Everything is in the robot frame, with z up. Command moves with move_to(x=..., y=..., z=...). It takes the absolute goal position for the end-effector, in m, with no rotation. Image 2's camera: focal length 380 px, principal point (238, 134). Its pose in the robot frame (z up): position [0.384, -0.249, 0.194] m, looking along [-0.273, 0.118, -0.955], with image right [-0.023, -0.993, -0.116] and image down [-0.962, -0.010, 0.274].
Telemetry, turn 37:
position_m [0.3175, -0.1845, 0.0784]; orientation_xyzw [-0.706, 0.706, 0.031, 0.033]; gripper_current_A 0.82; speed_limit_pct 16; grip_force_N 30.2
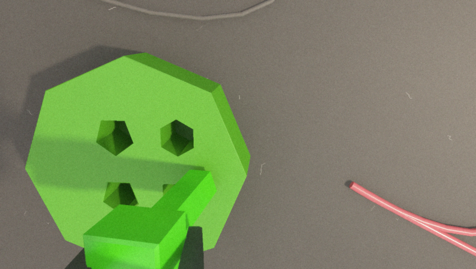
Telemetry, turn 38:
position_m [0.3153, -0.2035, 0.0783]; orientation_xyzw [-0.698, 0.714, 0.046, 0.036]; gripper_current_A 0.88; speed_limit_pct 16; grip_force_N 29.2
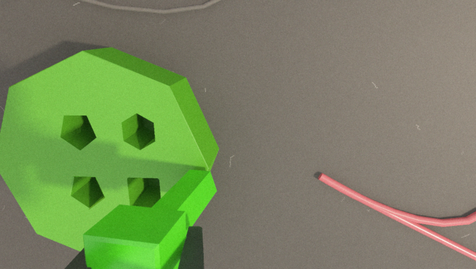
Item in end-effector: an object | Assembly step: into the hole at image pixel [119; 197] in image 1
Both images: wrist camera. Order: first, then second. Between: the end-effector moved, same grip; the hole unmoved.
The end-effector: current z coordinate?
0.0783
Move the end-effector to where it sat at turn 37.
move_to(x=0.3175, y=-0.1845, z=0.0784)
